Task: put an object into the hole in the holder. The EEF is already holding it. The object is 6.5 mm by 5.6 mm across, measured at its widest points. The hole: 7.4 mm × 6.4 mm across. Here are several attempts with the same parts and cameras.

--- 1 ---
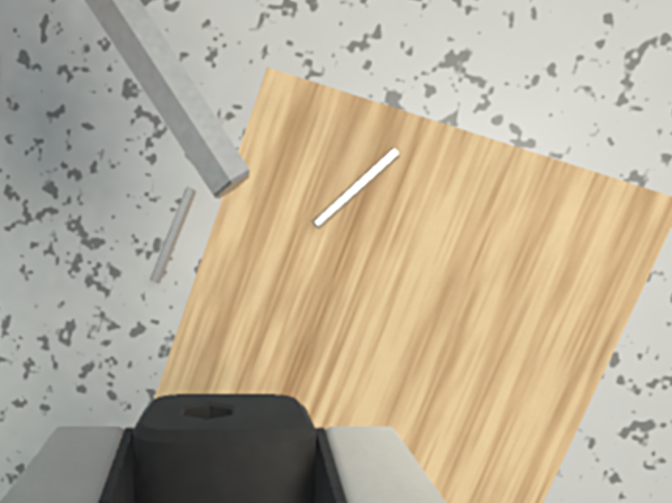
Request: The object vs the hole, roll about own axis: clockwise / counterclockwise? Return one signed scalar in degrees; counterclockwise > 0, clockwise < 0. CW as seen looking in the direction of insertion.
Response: -2.9
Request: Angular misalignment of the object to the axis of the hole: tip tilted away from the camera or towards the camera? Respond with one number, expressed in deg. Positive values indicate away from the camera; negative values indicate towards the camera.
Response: -4.4

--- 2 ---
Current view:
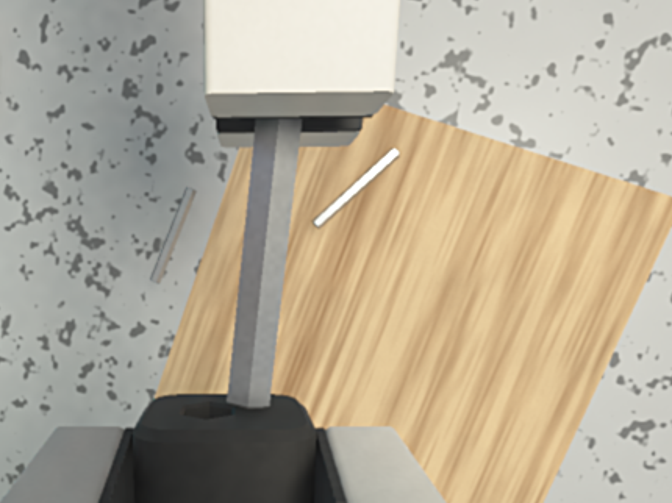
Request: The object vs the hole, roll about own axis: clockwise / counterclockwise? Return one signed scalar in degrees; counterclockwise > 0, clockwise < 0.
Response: -2.5
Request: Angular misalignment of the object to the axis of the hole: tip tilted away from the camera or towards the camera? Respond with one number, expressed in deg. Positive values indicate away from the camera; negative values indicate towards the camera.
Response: -1.9

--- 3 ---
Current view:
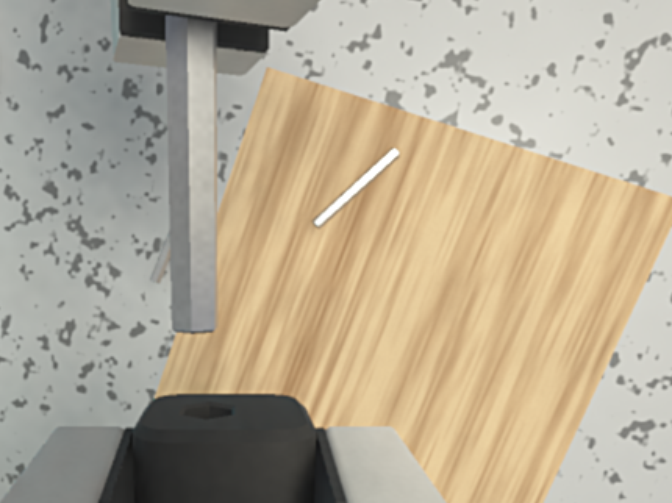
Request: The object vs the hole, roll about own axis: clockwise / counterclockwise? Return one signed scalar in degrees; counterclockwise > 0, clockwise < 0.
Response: -4.2
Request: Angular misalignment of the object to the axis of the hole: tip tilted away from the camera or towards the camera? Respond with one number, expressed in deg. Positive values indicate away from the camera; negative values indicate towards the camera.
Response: 0.0

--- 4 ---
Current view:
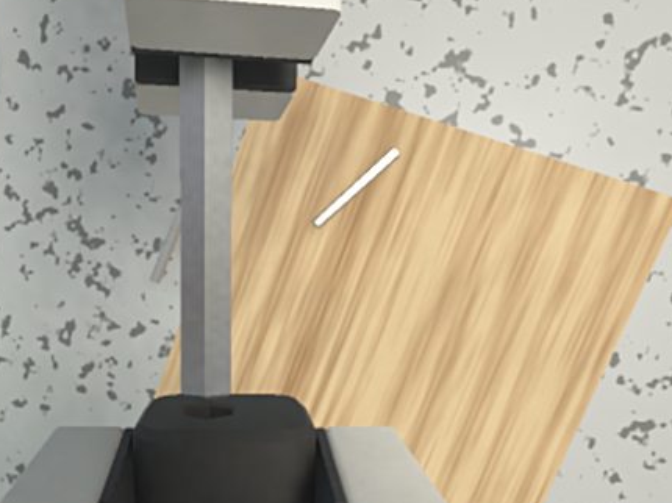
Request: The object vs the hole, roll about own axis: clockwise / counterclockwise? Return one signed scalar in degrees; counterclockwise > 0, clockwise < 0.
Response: -0.3
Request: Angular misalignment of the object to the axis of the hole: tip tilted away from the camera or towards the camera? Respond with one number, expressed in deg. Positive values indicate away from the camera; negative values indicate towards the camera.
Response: -6.5

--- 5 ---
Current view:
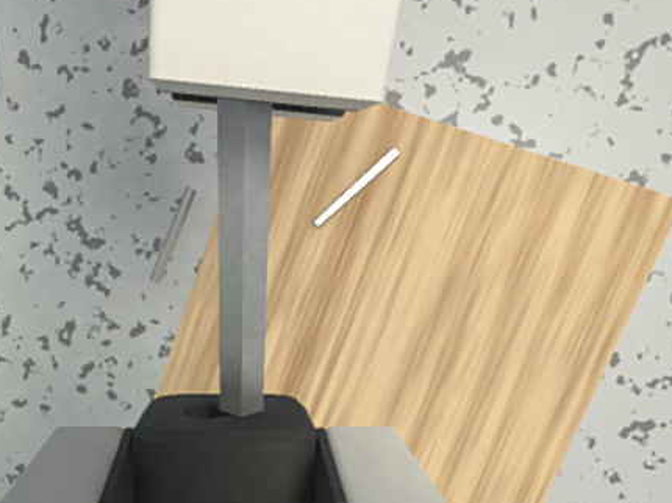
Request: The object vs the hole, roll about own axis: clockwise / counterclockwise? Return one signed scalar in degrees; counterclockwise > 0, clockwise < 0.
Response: -0.7
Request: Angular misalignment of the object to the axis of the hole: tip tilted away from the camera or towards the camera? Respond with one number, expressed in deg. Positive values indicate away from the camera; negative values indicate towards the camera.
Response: +13.4
